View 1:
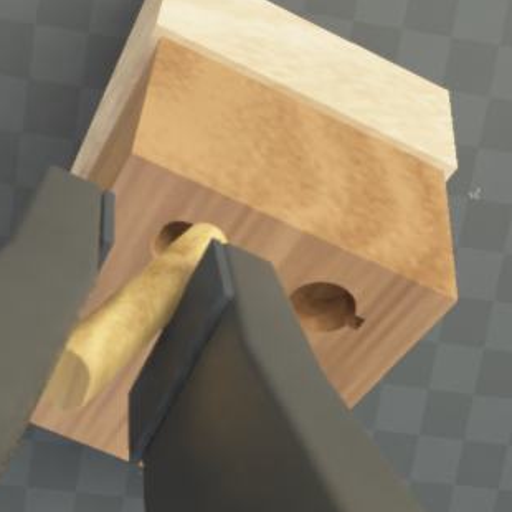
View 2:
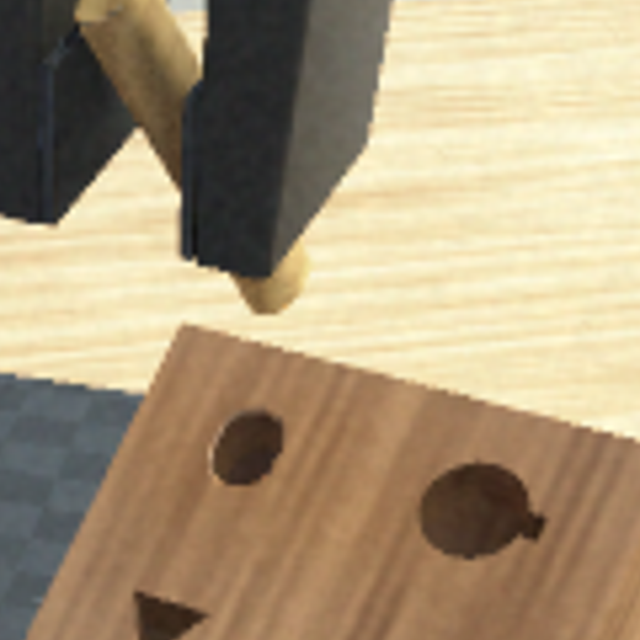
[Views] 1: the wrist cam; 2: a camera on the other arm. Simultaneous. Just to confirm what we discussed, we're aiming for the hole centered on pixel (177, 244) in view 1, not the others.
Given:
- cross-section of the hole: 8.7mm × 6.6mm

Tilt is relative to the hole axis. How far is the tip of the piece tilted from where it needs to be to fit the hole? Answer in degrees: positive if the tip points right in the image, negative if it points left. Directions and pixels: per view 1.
+20.4°
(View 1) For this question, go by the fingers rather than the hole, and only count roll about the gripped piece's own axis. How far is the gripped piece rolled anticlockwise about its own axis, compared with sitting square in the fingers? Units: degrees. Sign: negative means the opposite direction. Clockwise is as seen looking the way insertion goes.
+10.1
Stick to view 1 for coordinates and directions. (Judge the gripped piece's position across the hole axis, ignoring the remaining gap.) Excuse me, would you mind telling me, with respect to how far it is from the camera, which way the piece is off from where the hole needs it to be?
Too near the camera
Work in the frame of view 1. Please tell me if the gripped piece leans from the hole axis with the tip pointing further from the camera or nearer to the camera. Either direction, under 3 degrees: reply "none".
further
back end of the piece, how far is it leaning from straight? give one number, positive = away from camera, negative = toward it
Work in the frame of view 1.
-13.4°
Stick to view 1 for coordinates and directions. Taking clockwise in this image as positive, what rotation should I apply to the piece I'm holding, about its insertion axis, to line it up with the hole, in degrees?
+11.3°
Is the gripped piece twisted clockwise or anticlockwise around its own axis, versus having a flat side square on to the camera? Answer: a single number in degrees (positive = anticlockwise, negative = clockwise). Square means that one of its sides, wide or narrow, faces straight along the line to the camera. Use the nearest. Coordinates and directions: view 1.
+22.8
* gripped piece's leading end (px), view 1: (204, 250)
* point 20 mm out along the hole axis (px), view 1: (160, 338)
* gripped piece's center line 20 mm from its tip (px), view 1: (136, 313)
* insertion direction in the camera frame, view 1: [0.15, -0.70, 0.70]
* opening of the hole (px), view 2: (246, 447)
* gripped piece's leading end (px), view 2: (281, 284)
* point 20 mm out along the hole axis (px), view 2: (223, 336)
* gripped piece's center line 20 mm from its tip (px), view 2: (191, 132)
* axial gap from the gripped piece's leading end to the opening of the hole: 12.6 mm
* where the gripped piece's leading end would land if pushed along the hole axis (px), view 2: (293, 356)
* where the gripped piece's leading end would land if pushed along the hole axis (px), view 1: (213, 193)
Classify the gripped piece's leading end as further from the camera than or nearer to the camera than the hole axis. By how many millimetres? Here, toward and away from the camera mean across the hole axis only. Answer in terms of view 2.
further, 9.3 mm
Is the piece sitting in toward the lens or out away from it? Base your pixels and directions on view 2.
out
